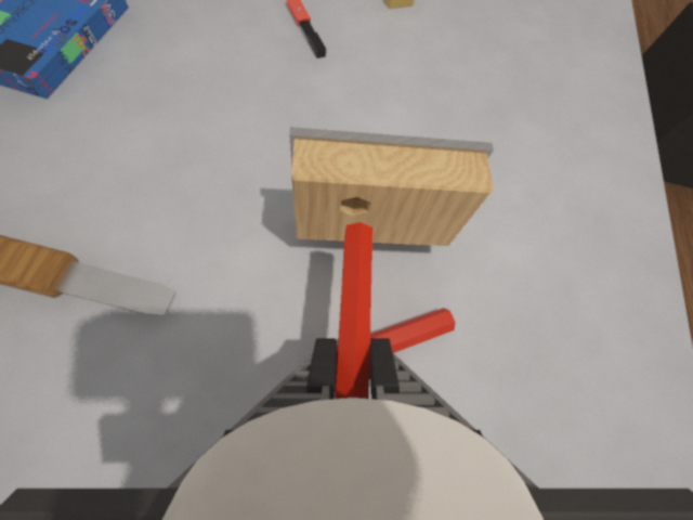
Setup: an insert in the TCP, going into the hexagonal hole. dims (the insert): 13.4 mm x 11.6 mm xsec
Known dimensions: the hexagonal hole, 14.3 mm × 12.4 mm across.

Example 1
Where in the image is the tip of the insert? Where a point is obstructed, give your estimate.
[358, 230]
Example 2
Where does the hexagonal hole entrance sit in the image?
[354, 206]
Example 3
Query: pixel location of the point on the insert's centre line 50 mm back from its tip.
[353, 344]
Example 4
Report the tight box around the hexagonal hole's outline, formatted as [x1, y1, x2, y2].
[340, 198, 369, 214]
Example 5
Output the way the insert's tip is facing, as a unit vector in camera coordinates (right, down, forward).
[0.04, -0.90, 0.44]
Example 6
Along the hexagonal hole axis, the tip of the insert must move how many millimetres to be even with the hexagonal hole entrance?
10.9 mm
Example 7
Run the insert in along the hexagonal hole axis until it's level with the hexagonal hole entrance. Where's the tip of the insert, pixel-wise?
[358, 208]
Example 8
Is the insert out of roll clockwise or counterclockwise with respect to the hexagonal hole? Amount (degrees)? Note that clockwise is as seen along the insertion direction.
0 degrees
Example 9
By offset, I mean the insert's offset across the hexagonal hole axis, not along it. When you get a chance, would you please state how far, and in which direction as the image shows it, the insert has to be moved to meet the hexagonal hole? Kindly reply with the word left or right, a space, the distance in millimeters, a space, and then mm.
left 1.6 mm
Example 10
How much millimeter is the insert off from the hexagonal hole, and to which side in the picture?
1.6 mm to the right
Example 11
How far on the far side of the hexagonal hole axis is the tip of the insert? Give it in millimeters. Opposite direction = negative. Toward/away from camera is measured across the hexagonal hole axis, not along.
1.9
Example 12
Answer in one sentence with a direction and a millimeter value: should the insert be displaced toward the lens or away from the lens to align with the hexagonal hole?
It should be displaced 1.9 mm toward the lens.
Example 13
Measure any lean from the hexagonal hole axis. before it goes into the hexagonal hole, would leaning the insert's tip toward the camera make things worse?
no
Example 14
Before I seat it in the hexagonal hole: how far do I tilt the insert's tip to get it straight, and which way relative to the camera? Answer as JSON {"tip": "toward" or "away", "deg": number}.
{"tip": "toward", "deg": 3}
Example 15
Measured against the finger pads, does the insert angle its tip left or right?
Right
